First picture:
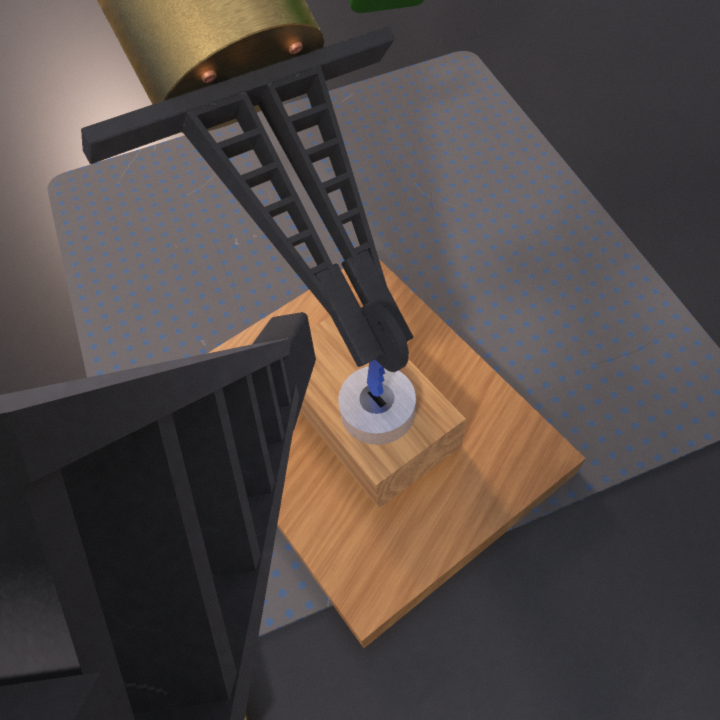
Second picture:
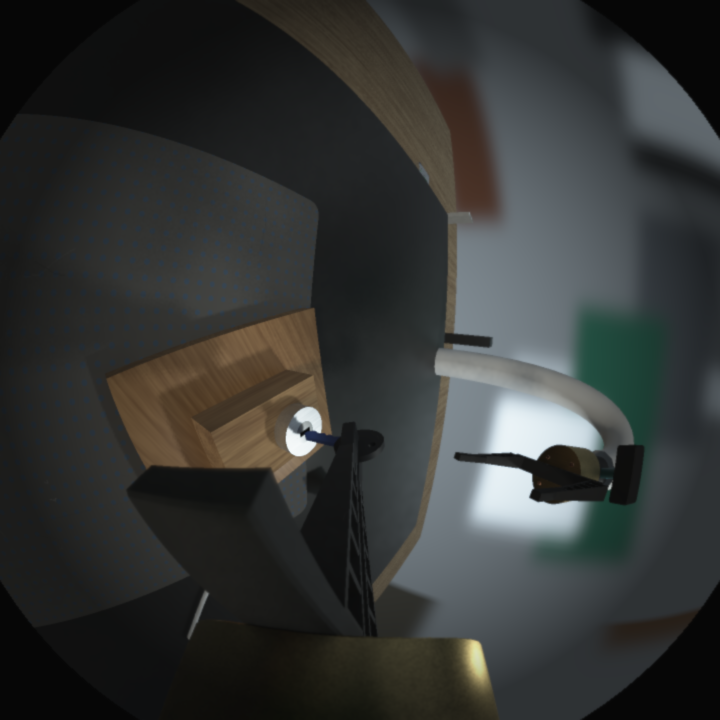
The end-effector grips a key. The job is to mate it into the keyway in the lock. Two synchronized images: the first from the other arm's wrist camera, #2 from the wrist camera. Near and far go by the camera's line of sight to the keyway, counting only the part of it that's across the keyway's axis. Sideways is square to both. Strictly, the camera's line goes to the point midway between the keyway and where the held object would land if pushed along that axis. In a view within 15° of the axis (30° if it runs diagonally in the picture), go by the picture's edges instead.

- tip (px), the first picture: (374, 392)
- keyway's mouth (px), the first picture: (376, 398)
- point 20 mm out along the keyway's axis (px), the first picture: (374, 373)
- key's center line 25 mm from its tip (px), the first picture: (379, 357)
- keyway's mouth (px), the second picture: (305, 431)
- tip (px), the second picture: (306, 434)
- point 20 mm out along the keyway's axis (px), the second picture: (330, 441)
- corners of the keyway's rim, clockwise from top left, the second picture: (299, 433), (309, 426), (310, 430), (300, 437)
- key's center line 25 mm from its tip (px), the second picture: (339, 441)
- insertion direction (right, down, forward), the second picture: [-0.84, -0.12, 0.52]
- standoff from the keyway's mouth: 0.003 m
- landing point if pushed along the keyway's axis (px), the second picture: (303, 433)
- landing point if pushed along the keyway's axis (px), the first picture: (374, 395)

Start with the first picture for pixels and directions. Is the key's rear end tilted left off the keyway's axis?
no

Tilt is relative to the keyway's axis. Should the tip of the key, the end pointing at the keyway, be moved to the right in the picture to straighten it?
Yes

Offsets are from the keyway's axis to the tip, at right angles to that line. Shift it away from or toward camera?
Toward

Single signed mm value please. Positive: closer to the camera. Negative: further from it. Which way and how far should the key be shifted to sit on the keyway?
1

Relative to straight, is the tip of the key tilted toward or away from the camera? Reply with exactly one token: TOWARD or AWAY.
TOWARD

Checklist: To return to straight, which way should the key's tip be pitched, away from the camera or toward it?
The tip should be pitched 2° away from the camera.

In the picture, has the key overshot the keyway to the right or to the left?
It has overshot to the left.
